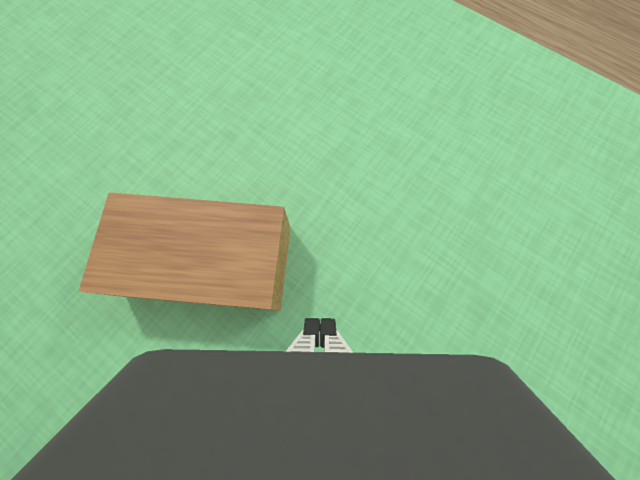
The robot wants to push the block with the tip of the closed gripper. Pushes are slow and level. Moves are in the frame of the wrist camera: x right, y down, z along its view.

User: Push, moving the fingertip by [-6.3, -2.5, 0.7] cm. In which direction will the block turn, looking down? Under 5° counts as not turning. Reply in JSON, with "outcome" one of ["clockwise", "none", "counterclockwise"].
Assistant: {"outcome": "clockwise"}

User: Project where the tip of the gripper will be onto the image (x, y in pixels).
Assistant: [207, 277]
